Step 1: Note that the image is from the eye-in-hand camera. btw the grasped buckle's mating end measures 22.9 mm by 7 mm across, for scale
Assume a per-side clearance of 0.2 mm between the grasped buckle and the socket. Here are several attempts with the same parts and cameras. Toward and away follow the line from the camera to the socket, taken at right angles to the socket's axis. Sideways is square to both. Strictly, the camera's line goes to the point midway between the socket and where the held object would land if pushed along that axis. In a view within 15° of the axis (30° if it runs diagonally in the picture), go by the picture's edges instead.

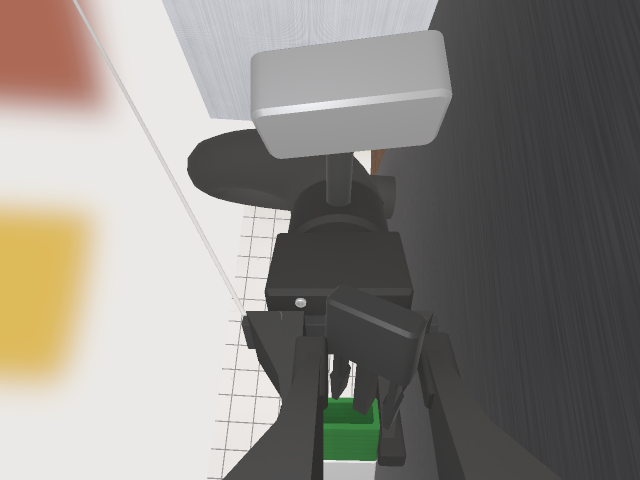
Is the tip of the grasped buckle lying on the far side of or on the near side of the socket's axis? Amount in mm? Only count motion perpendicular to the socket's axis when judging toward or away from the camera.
near side, 1.7 mm
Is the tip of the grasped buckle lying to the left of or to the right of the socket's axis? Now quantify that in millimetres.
right, 8.1 mm
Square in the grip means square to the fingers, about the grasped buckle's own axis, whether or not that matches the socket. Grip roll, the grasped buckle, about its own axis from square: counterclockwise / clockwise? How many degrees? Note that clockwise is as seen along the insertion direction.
clockwise, 31°
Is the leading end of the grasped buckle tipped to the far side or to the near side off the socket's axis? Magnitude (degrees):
near side, 6°
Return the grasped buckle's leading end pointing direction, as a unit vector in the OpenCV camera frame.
[-0.01, 0.87, 0.50]

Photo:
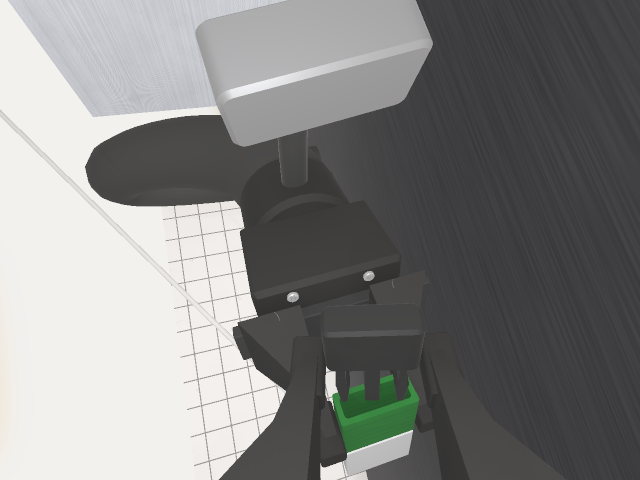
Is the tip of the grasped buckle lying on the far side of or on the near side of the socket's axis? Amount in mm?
far side, 2.1 mm
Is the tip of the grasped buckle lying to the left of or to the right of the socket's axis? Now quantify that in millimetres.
left, 1.3 mm
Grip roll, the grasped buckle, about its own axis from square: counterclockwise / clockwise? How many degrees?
0°
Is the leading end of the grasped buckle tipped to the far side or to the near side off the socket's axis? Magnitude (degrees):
far side, 1°
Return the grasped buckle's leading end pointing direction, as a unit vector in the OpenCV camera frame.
[0.10, 0.74, 0.66]

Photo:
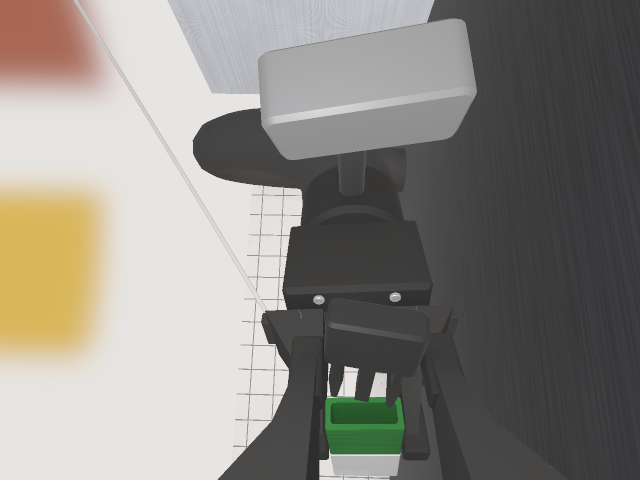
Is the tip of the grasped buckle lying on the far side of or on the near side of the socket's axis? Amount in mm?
far side, 2.4 mm
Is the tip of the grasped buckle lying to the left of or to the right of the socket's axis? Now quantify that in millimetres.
left, 0.4 mm
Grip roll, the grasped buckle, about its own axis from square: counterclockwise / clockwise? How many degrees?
clockwise, 8°
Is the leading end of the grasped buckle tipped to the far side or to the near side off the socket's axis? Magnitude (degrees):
0°
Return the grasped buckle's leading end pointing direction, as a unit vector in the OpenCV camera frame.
[-0.02, 0.75, 0.66]

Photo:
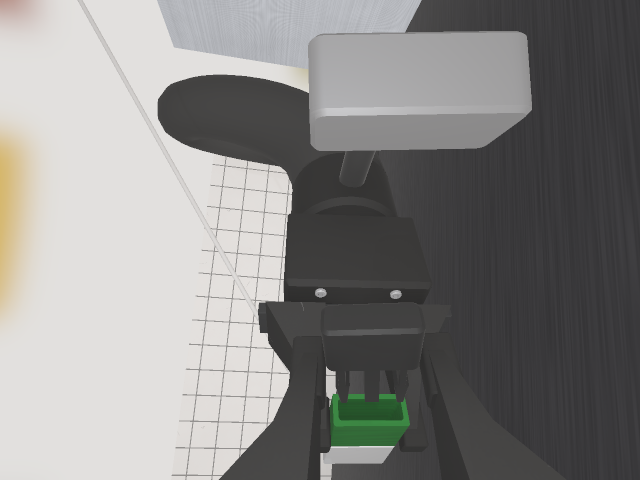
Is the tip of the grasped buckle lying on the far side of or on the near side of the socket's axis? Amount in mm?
0.0 mm
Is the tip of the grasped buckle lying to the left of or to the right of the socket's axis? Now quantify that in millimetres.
left, 2.1 mm
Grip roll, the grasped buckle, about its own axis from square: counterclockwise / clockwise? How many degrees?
0°
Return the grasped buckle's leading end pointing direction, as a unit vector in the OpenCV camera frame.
[0.09, 0.76, 0.65]

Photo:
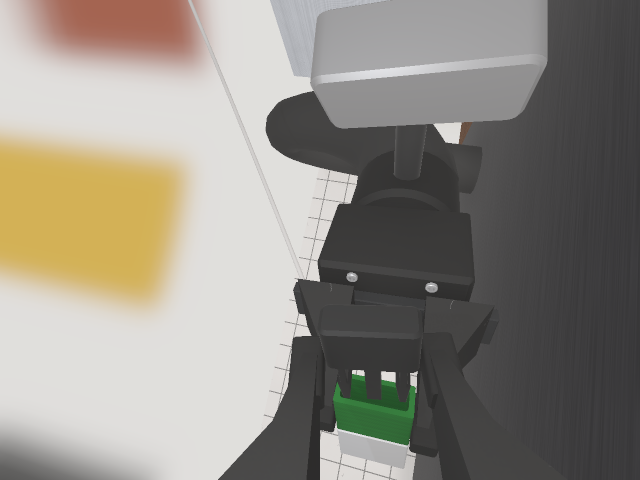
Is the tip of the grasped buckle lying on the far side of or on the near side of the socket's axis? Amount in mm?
0.0 mm
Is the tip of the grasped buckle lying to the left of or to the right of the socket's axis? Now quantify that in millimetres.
0.0 mm
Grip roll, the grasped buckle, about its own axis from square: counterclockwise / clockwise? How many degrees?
clockwise, 6°
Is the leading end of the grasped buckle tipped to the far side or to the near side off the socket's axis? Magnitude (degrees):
far side, 2°
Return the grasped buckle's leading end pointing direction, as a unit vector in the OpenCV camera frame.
[0.14, 0.73, 0.67]

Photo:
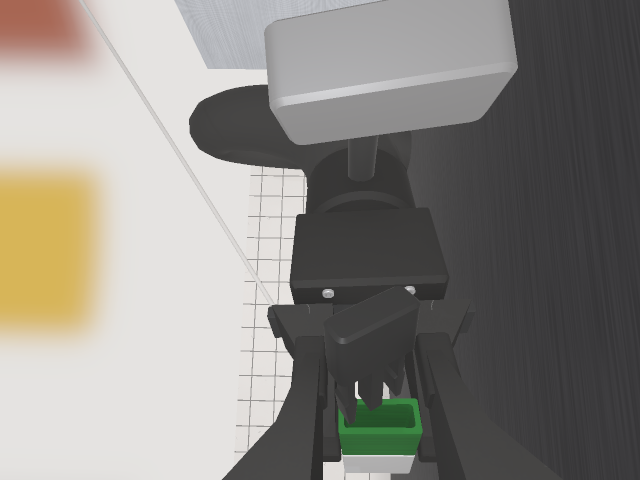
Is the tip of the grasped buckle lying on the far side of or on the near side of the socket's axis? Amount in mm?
far side, 2.6 mm
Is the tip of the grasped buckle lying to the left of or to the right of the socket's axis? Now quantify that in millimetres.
left, 3.1 mm
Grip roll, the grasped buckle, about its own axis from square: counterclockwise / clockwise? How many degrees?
counterclockwise, 32°
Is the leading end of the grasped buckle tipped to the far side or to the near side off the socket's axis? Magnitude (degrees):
near side, 10°
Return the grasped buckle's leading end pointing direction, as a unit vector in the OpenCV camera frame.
[0.06, 0.83, 0.55]

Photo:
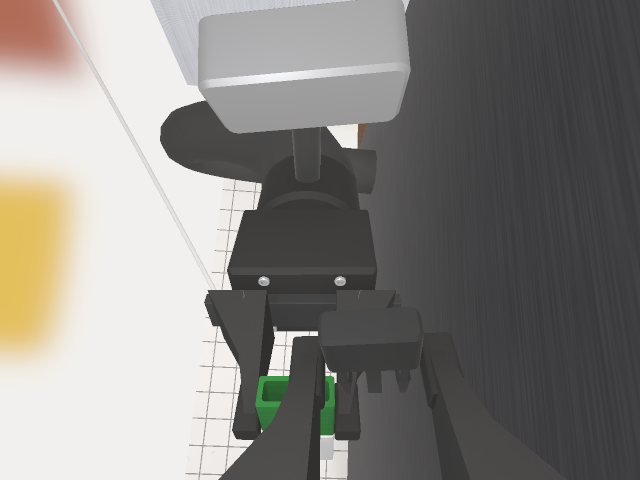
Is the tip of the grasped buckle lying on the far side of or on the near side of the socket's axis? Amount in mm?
far side, 2.4 mm
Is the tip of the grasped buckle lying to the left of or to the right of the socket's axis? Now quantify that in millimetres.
right, 27.1 mm
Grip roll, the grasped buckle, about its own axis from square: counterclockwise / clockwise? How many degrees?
0°
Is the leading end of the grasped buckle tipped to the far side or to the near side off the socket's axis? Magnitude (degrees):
far side, 8°
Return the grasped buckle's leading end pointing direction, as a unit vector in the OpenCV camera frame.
[0.15, 0.66, 0.73]

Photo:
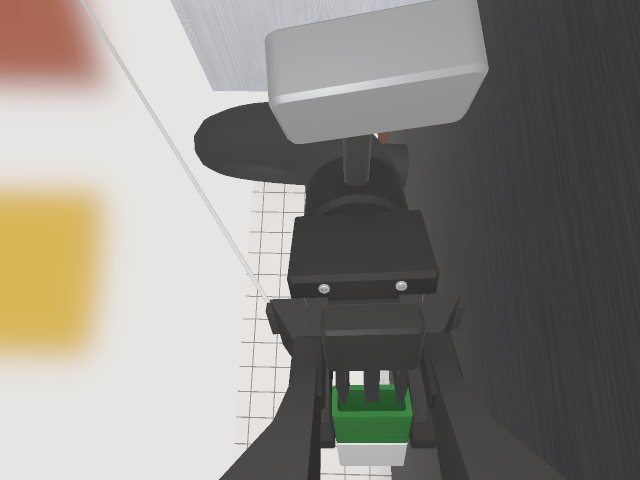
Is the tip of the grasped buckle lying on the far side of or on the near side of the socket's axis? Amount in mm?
0.0 mm
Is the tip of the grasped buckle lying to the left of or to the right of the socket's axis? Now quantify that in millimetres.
0.0 mm
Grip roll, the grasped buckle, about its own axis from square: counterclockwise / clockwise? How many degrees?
0°
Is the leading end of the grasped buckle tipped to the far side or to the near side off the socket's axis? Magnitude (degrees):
0°
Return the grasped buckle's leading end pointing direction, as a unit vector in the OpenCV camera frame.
[0.09, 0.76, 0.65]
